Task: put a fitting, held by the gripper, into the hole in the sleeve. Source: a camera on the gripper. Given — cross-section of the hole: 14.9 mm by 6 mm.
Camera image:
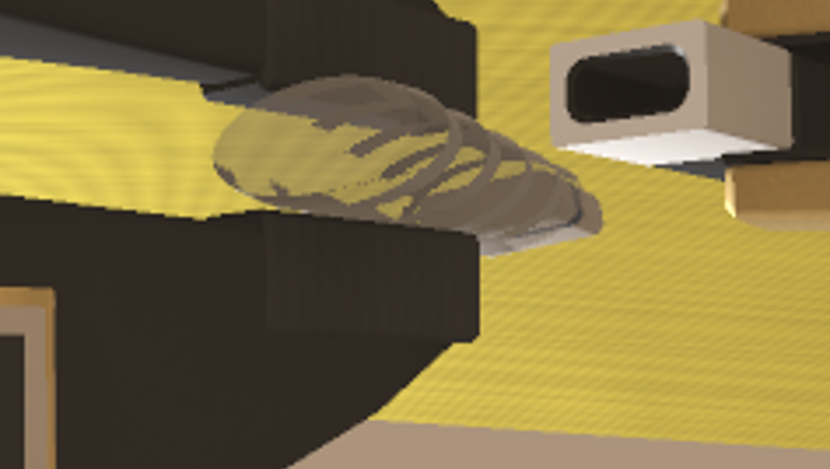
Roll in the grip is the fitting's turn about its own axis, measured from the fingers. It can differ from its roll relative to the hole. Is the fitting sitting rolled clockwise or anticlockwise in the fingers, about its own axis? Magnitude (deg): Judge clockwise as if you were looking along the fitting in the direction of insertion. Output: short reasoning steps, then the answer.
Across its tip, its midline runs from (544, 212) to (549, 244)
Square in the fingers, that would run from (546, 212) to (547, 244)
So it's rolled about 10° anticlockwise
=> 10° anticlockwise
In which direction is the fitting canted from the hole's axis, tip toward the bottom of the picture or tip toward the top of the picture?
Down
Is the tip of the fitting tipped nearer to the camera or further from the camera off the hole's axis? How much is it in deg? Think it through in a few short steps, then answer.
If it were straight, the fitting would be seen about 38° from end-on
It's seen about 17° from end-on
Its back end leans 38 - 17 = 21° nearer to the camera, so its tip points further from the camera
=> 21° further
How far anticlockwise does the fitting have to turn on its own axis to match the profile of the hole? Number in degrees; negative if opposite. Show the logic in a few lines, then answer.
Across its tip, its midline runs from (544, 212) to (549, 244)
Matched to the hole, that would run from (546, 212) to (547, 244)
So it's rolled about 10° anticlockwise
=> -10
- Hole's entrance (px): (625, 84)
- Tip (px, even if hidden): (547, 228)
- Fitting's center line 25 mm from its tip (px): (470, 198)
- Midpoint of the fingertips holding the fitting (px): (445, 184)
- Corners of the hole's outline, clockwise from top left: (570, 66), (682, 48), (684, 103), (571, 119)
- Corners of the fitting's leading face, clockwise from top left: (496, 223), (592, 202), (598, 234), (502, 254)
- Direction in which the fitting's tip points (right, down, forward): [0.33, 0.01, 0.94]
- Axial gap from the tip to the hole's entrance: 12.4 mm
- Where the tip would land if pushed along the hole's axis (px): (616, 237)
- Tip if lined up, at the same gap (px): (557, 66)
